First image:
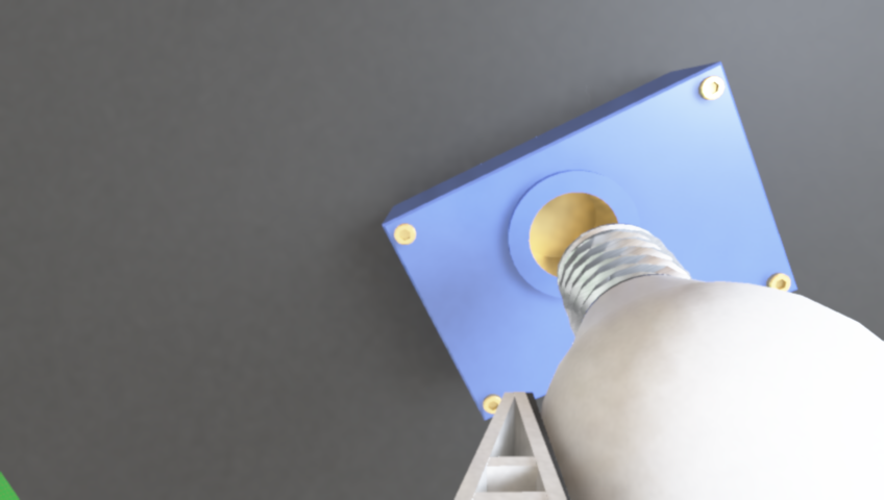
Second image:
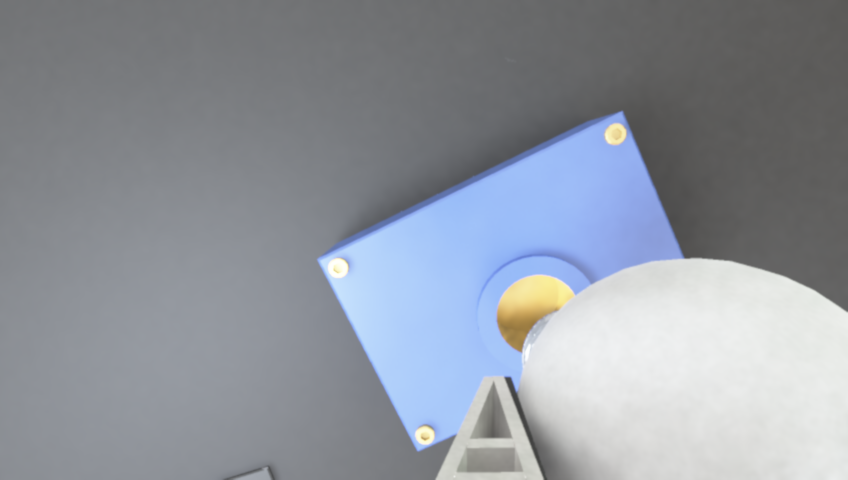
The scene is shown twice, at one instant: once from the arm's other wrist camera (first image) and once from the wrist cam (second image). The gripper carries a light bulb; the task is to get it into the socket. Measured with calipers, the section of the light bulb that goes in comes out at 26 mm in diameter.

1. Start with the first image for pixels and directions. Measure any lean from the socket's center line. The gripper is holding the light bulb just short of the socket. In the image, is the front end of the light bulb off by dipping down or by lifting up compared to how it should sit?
up

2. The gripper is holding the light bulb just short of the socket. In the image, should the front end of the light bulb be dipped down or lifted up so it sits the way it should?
down

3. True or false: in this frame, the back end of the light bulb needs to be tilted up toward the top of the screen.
True
